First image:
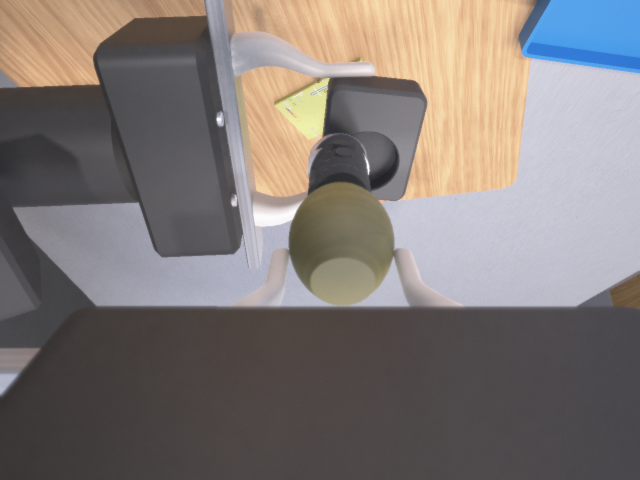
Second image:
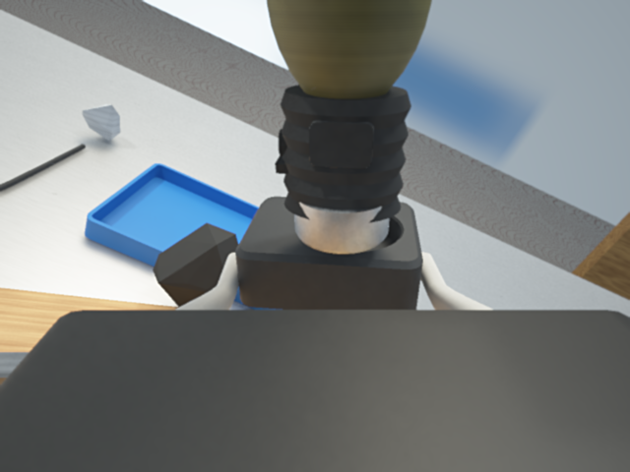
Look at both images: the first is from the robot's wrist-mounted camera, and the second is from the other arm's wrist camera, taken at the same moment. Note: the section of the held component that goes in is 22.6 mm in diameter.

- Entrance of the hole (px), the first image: (365, 162)
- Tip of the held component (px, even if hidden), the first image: (337, 159)
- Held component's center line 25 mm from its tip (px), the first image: (339, 193)
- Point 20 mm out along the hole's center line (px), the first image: (369, 188)
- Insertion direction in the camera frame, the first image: [0.01, -0.61, 0.79]
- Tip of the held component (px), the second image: (341, 230)
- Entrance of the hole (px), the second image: (353, 226)
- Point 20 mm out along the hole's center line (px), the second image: (356, 155)
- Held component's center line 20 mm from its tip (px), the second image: (343, 151)
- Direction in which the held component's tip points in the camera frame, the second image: [0.00, 0.87, 0.49]
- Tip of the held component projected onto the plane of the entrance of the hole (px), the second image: (340, 247)
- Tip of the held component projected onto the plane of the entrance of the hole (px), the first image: (337, 154)
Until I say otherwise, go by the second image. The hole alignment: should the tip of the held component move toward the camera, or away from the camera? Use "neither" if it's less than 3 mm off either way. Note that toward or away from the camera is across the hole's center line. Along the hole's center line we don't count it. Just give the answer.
Away
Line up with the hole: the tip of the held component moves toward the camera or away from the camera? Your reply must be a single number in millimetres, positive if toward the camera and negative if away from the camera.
-12
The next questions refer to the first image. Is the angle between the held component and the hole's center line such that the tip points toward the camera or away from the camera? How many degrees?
0 deg
